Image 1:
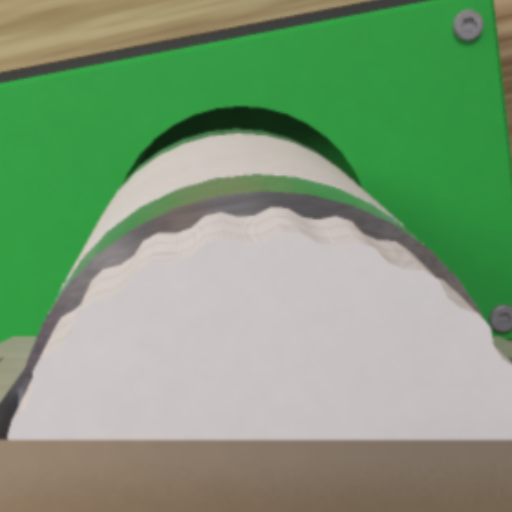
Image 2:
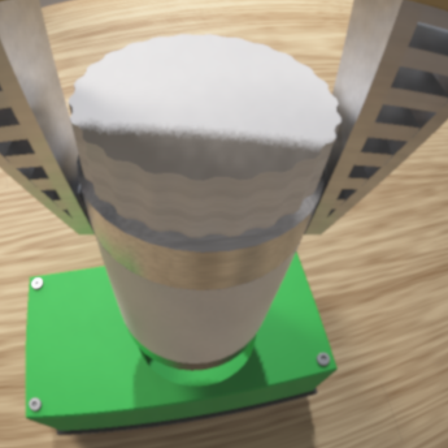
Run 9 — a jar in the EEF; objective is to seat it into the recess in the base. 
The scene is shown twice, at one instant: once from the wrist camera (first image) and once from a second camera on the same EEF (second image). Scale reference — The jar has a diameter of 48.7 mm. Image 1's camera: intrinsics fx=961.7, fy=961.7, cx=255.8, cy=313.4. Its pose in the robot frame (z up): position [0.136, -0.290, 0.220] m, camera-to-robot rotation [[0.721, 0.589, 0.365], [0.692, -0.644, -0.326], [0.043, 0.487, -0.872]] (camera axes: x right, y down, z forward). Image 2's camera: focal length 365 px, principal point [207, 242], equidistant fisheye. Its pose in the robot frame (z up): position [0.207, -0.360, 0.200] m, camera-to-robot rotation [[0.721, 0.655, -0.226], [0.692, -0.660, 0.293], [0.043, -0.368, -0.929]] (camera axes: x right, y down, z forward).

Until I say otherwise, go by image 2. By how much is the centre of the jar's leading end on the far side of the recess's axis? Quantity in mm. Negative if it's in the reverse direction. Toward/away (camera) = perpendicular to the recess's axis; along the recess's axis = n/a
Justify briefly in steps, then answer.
Leading end at [192, 304], recess at [195, 326]
Gap along the axis ≈ 24.0 mm
Pushed straight in, it lands at [194, 329]
Its miss has a component of 3.0 px closer to the camera
Scale that way ≈ 2.26 px/mm
Offset = 3.0 / 2.26 = 1.3 mm
So: -1.3

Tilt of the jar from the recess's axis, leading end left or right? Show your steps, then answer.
Leading end at [192, 304]
50 mm back along its center line: [198, 212]
If it were straight, that would be at [185, 212]
The difference has a component of 12.4 px right
At about 4.27 px/mm, that's 12.4 / 4.27 = 2.9 mm
Its rear end leans asin(2.9 / 50) = 3° that way, so its leading end points left
So: left

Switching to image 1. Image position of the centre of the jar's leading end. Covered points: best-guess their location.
[237, 273]

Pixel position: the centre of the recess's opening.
[241, 238]

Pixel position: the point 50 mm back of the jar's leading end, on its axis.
[254, 370]

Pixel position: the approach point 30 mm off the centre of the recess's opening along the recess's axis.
[239, 274]

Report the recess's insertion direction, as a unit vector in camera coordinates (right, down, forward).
[0.00, -0.27, 0.96]

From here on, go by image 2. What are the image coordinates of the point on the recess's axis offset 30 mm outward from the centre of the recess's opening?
[193, 293]

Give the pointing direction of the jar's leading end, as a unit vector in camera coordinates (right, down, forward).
[-0.06, 0.57, 0.82]

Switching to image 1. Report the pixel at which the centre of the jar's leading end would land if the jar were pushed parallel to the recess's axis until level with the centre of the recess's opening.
[239, 245]
